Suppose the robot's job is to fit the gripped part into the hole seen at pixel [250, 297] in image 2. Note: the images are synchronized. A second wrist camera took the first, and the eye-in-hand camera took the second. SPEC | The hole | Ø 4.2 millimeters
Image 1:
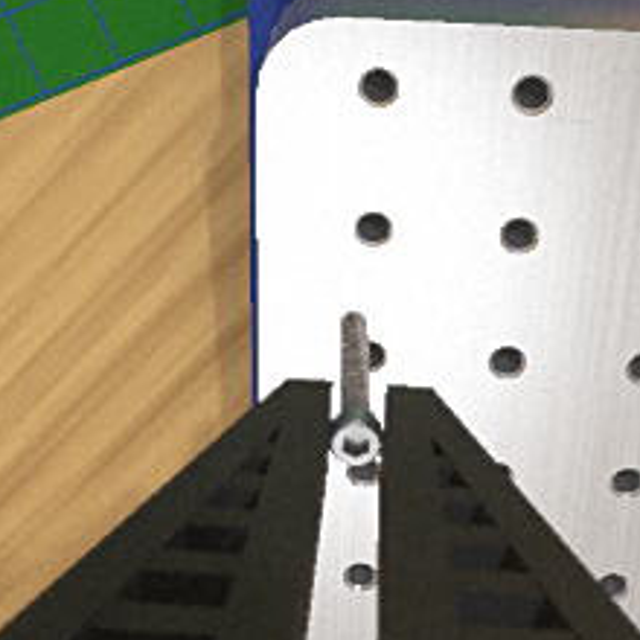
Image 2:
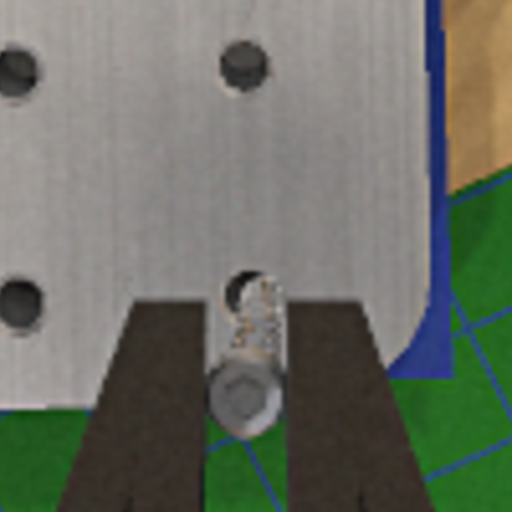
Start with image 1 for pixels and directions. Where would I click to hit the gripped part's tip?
[353, 322]

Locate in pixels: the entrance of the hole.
[378, 88]

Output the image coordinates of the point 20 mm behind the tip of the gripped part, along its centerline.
[355, 423]

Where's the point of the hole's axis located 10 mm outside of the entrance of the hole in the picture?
[376, 116]

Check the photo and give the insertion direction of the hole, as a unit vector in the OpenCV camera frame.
[0.01, -0.52, 0.86]

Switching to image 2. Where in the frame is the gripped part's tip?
[263, 298]

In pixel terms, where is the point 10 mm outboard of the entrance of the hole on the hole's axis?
[250, 324]

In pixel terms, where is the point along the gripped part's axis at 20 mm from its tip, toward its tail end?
[248, 380]

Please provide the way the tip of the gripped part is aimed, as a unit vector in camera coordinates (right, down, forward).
[0.00, -0.02, 1.00]

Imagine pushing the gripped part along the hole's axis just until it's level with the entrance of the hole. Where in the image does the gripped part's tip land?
[260, 183]

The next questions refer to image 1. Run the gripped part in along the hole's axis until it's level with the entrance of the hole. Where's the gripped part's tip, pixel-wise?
[367, 159]

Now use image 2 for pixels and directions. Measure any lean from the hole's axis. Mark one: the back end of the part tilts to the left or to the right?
left

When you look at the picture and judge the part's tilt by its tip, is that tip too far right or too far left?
The tip is too far right.

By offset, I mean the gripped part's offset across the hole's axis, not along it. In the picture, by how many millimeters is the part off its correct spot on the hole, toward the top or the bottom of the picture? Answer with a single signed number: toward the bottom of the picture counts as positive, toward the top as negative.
-9 mm

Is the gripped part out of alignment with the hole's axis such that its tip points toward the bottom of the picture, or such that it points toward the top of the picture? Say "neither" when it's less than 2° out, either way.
neither

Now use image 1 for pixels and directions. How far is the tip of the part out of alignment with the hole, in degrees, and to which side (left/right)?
3 degrees, left

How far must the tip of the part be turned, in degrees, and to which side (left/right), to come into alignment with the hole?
3 degrees, right

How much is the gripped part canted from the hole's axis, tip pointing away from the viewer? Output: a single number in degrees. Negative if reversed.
1
